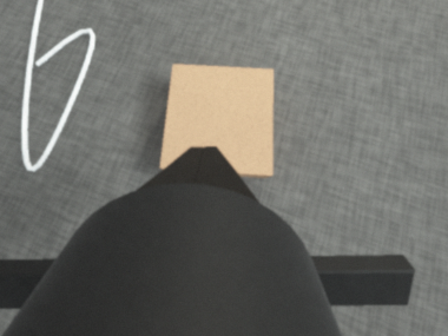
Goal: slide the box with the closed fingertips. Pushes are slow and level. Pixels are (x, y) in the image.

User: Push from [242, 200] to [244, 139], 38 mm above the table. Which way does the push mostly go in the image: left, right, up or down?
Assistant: up

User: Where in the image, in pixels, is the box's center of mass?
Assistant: [219, 122]

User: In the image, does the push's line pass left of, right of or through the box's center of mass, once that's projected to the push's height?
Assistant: Right of it

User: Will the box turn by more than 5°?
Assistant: Yes
